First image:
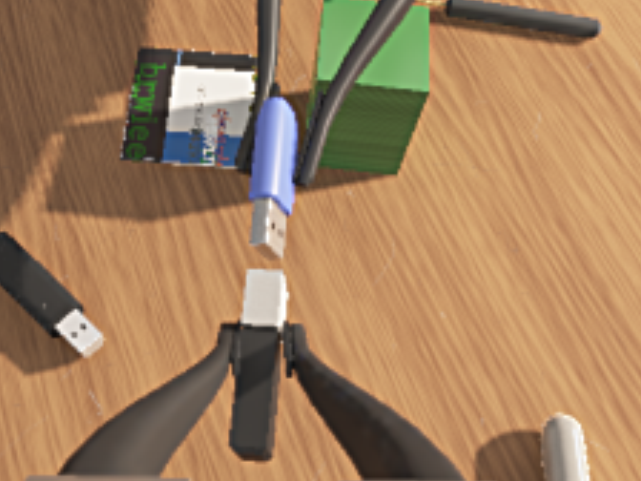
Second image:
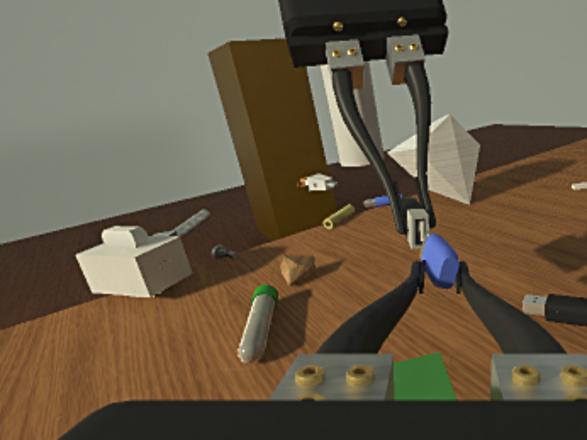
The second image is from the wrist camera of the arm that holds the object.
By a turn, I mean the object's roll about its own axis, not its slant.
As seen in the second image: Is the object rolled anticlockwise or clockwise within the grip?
clockwise

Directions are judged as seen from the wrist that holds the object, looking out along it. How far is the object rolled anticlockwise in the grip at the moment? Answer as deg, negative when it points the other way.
-14
